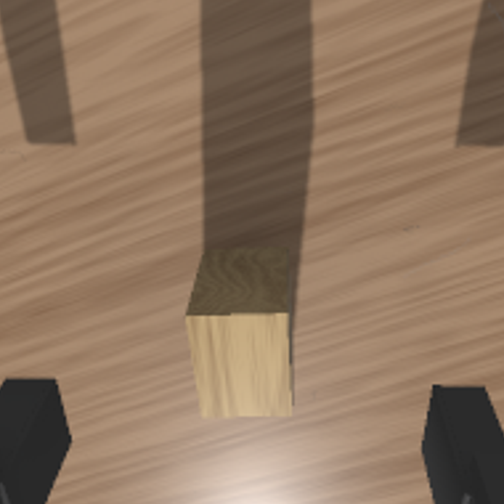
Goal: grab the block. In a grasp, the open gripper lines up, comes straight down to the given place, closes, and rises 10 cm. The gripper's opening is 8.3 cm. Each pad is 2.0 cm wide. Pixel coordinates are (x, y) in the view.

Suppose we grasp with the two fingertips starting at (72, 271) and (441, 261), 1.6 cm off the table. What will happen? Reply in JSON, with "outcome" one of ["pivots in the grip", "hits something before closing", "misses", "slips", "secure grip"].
{"outcome": "secure grip"}
